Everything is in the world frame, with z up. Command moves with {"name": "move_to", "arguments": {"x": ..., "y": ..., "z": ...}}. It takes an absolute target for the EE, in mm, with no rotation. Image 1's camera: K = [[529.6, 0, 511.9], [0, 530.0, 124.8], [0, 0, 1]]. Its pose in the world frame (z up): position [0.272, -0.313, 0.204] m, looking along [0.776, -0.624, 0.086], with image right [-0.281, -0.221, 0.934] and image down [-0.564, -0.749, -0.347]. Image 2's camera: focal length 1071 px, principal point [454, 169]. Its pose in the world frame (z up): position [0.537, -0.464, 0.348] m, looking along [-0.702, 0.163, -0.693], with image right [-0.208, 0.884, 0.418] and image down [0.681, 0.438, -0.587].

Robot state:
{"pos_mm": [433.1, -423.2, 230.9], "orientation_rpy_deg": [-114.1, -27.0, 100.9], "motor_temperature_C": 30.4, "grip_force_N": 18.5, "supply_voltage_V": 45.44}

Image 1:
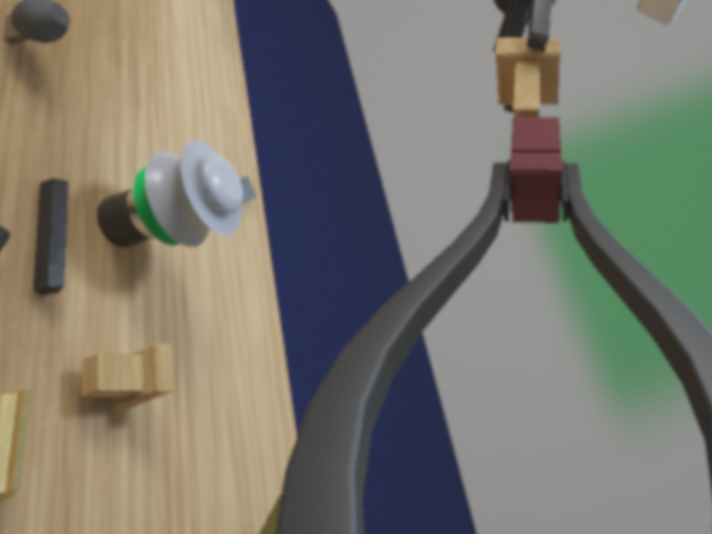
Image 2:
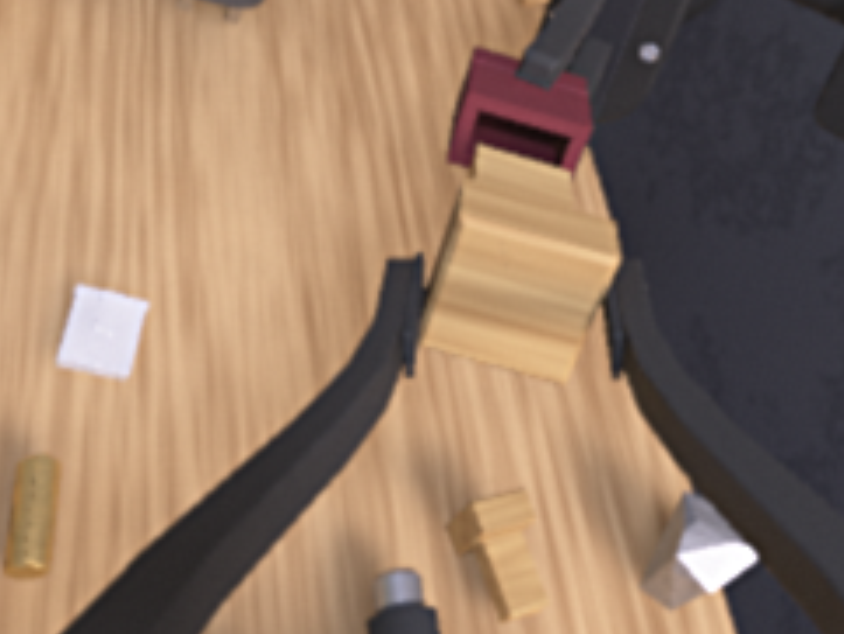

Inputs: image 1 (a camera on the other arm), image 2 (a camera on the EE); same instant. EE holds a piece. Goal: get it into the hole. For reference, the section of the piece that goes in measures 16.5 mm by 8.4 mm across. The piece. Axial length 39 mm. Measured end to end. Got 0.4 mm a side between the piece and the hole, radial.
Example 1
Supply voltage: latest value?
45.44 V
